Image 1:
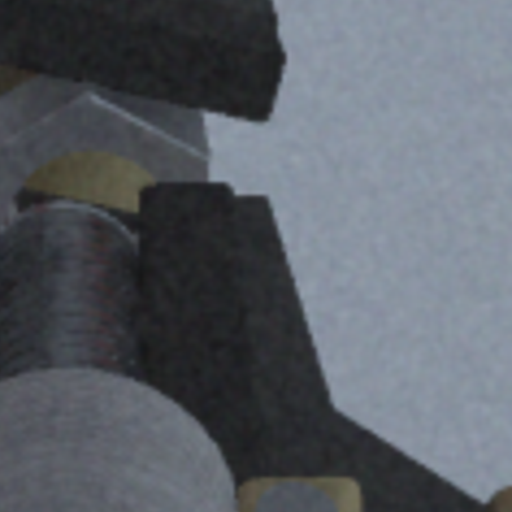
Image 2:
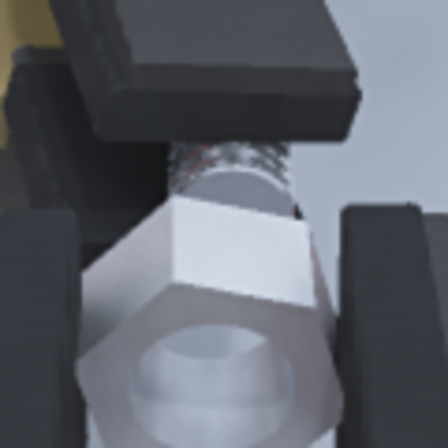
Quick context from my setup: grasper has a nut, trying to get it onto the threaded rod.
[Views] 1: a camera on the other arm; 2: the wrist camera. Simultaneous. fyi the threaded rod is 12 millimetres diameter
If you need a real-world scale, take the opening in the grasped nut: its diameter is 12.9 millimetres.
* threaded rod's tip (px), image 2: (232, 219)
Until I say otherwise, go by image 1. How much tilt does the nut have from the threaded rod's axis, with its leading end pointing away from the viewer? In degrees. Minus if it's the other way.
0.0
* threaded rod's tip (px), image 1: (62, 275)
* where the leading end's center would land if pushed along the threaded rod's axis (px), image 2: (208, 195)
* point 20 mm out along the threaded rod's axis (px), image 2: (238, 384)
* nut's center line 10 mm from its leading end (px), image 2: (212, 388)
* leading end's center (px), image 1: (89, 230)
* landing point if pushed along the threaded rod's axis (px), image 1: (93, 311)
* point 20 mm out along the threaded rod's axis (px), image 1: (61, 162)
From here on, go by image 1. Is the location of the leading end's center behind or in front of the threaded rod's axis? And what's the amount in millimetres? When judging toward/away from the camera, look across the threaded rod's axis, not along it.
2.8 mm behind
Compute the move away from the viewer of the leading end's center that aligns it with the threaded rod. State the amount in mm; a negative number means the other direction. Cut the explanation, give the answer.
-2.8
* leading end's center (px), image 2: (210, 298)
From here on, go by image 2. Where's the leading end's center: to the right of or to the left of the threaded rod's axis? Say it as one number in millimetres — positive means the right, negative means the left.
-2.1
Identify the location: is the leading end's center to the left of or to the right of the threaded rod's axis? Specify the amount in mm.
2.1 mm left
